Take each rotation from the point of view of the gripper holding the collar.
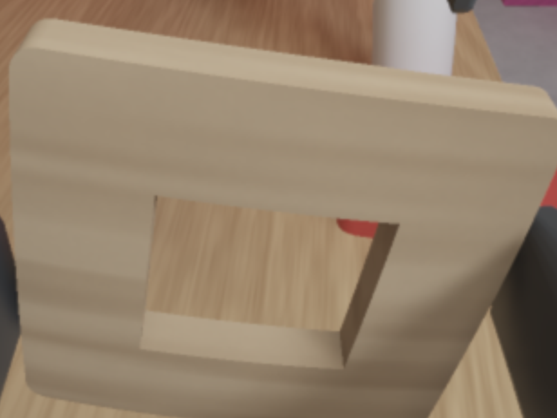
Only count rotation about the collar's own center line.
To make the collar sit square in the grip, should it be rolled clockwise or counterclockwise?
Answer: Counterclockwise
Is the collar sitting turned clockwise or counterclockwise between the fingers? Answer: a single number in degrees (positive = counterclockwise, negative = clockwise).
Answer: -9
